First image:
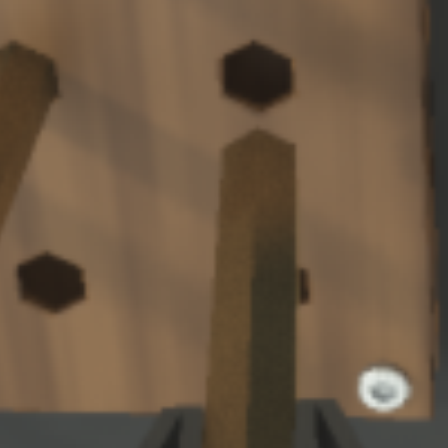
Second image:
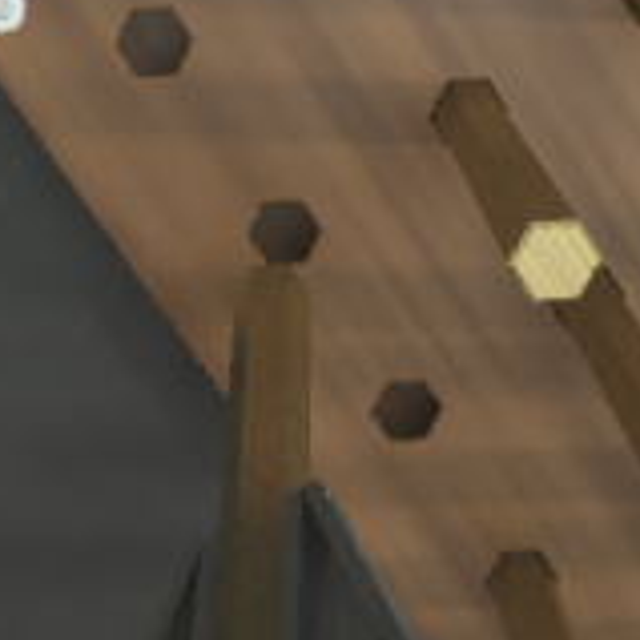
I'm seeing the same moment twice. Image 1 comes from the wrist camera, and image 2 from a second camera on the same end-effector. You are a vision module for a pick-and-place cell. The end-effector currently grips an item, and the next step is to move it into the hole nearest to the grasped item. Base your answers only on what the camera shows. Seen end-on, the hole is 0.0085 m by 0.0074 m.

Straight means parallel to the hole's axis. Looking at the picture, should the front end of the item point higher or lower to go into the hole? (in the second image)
lower

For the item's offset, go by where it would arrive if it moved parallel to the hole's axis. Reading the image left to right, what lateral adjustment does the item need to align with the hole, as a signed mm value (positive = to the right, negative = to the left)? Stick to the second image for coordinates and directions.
+1.7 mm

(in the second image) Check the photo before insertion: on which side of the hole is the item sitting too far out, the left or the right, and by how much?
The left, 1.7 mm

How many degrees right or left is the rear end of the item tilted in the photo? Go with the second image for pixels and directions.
2° left.

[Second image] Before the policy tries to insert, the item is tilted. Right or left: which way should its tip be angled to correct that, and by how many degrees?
Left, 2 degrees

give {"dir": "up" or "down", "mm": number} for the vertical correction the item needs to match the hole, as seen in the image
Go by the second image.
{"dir": "up", "mm": 1.9}

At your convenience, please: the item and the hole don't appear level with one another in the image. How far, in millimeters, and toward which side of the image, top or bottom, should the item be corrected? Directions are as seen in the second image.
Toward the top, 1.9 mm

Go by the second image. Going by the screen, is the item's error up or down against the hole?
The error is down on the screen.
